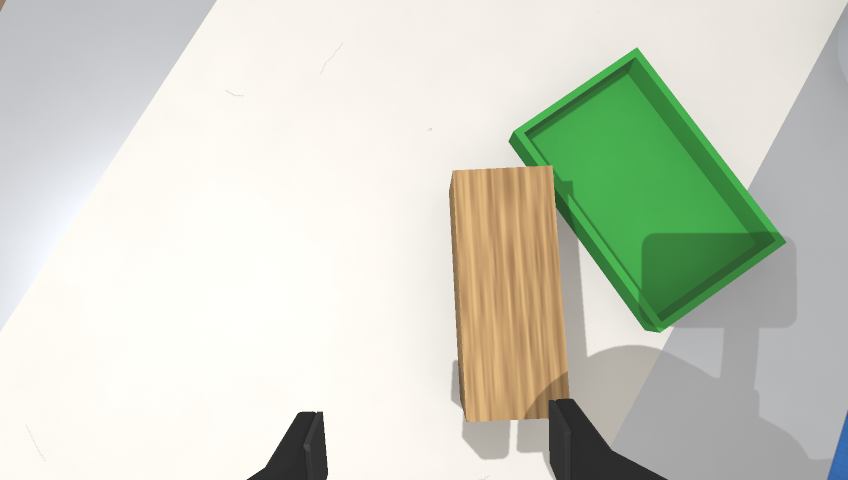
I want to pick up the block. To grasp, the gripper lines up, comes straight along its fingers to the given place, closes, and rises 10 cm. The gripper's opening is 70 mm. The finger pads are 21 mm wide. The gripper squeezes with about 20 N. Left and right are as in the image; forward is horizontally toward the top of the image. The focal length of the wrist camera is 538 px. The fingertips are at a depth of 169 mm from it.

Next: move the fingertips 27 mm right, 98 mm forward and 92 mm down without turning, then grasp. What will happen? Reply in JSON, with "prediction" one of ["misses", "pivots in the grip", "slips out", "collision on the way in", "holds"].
{"prediction": "holds"}

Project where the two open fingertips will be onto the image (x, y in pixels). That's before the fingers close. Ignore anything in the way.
[418, 190] and [557, 183]
